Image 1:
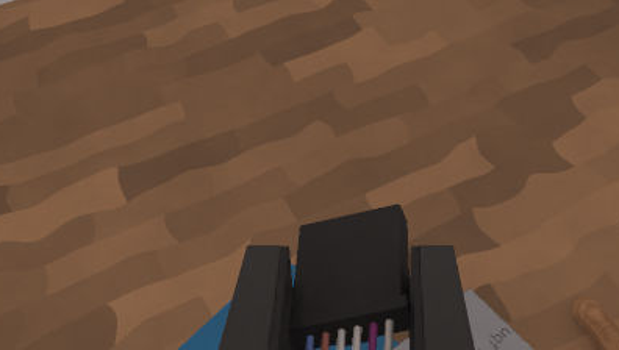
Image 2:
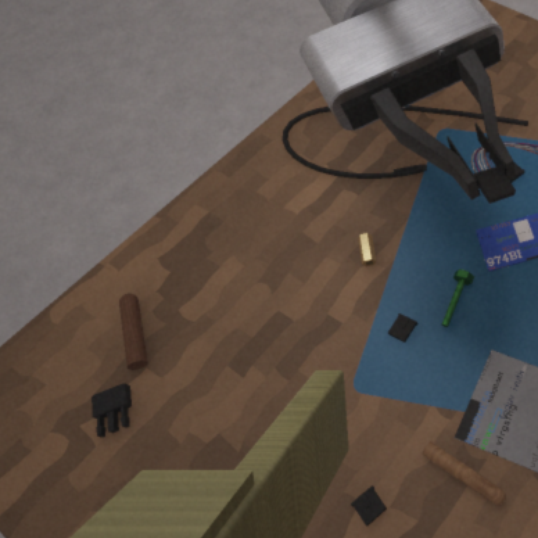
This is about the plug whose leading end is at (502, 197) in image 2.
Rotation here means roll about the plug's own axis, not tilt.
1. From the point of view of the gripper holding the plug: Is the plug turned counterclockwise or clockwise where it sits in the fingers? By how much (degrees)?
18 degrees counterclockwise
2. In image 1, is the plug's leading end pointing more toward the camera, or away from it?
away
